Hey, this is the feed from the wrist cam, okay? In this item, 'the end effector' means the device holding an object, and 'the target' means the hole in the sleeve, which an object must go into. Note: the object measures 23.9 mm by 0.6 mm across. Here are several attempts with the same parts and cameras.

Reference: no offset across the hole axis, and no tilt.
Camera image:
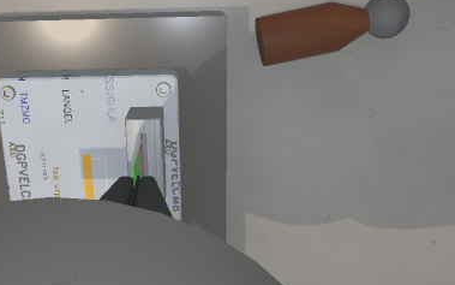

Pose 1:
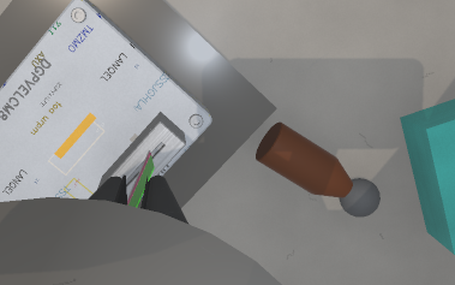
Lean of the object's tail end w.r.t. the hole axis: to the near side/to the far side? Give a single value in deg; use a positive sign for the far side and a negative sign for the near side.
-5.0
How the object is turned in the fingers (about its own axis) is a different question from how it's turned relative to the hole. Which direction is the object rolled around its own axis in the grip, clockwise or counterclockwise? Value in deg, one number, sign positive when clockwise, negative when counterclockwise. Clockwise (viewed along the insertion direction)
+25.7
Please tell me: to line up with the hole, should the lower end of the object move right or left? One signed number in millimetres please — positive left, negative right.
-1.0
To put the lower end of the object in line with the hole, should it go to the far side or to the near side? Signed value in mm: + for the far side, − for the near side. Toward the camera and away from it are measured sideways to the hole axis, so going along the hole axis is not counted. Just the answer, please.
-2.2
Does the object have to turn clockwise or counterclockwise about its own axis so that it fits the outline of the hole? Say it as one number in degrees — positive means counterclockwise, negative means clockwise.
-17.6
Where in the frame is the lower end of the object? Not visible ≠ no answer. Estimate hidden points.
[136, 180]

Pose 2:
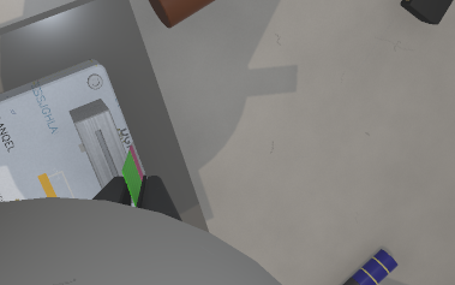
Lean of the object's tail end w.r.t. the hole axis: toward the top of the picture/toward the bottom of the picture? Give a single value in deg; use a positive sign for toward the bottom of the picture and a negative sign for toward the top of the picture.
+0.4
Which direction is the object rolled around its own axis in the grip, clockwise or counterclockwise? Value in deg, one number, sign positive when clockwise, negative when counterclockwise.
-16.7
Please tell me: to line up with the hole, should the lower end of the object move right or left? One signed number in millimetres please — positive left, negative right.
+11.1
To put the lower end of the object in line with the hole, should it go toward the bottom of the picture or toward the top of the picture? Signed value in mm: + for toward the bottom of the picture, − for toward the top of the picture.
-3.5
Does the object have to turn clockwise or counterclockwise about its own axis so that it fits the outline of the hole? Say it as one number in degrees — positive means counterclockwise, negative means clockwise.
+0.5
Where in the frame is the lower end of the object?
[143, 172]

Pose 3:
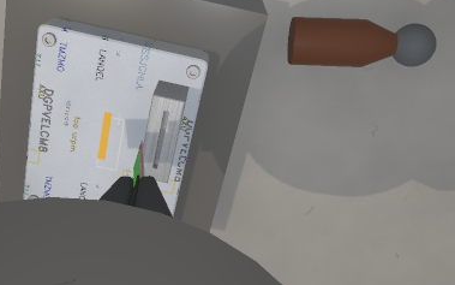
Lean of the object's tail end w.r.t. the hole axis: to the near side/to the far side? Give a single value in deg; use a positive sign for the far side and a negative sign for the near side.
-7.1
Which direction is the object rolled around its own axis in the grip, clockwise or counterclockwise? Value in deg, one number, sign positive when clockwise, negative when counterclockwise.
0.0
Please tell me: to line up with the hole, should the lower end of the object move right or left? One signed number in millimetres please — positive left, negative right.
-2.4
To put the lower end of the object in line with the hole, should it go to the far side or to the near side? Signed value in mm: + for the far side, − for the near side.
-2.5
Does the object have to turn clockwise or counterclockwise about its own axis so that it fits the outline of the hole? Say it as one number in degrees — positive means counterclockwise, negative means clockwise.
-13.3
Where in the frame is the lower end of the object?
[143, 172]

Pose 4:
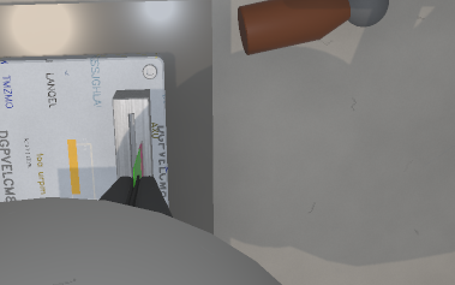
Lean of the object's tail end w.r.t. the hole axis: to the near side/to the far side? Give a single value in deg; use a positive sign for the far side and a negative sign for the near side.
+2.5
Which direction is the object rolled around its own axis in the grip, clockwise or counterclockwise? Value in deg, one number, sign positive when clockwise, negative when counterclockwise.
0.0
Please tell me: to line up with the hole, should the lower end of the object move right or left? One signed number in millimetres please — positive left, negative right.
+5.0
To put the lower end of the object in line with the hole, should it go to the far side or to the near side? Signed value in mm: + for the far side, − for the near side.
-7.1
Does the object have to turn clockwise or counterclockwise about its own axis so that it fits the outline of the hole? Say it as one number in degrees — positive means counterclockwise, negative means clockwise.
0.0
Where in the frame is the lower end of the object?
[143, 172]

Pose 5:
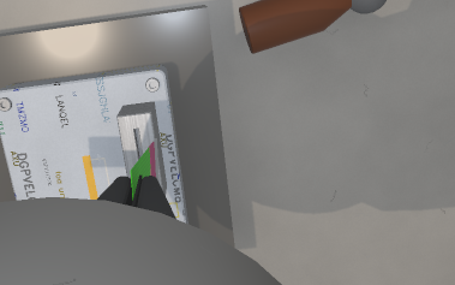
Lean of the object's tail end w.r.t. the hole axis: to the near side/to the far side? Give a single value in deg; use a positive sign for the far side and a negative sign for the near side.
+5.5
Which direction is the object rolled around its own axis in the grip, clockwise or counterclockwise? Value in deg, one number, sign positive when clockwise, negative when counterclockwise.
-0.3
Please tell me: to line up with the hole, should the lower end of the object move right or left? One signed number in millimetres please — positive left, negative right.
+6.7
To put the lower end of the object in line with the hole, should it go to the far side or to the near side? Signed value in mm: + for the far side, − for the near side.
+2.1
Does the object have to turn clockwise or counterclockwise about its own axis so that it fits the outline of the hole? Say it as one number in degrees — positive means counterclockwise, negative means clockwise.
+6.2
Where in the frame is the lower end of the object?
[157, 170]

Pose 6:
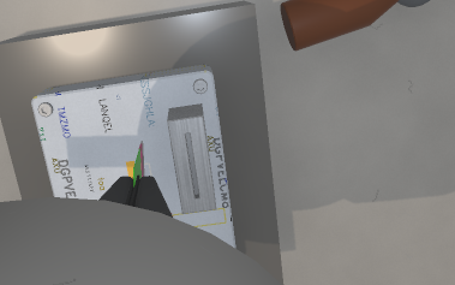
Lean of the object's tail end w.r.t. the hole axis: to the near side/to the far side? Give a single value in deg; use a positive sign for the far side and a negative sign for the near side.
0.0
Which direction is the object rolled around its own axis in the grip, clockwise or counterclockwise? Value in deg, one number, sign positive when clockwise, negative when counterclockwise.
0.0
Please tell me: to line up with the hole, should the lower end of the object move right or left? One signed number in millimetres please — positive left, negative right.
-17.3
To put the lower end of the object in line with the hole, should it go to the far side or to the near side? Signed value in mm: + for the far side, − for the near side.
-3.0
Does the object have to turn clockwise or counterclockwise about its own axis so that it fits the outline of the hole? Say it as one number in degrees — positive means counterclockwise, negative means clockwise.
+7.3
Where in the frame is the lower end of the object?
[143, 172]

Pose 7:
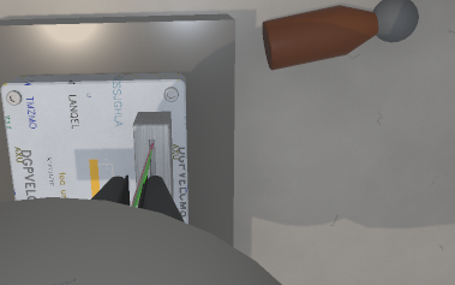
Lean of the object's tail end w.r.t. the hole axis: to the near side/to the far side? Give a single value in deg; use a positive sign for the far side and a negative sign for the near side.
+3.0
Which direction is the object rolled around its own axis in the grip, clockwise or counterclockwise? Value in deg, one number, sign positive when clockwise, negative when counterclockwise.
+20.1
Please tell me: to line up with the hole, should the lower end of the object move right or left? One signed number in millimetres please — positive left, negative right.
-3.6
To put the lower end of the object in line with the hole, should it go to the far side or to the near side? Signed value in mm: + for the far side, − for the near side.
+1.9
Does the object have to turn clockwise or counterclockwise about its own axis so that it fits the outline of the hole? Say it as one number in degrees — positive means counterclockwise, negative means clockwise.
+20.1
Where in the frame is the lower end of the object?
[143, 169]
